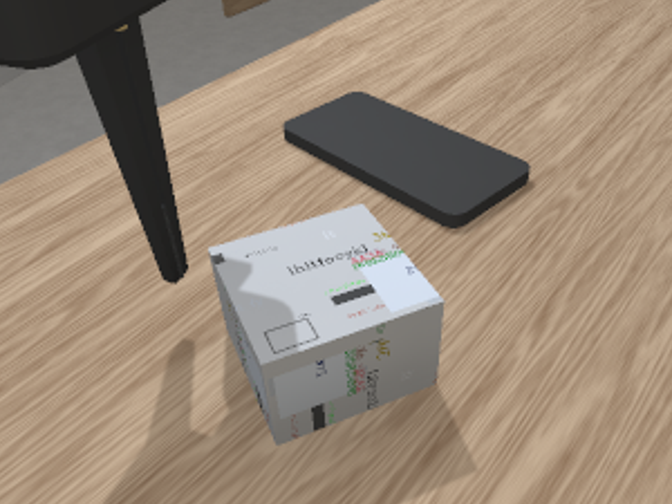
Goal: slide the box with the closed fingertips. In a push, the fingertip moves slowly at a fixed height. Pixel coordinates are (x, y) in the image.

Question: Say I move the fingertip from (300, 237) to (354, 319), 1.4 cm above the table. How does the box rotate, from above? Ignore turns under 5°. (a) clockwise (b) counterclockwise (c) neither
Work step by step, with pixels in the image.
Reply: In the image, it goes mostly down.
The center of mass is at (322, 316). Projected to the push's height, it's at (324, 332).
The push's line passes right of the center of mass.
Pushing down, right of the center of mass, turns it clockwise.
Answer: a
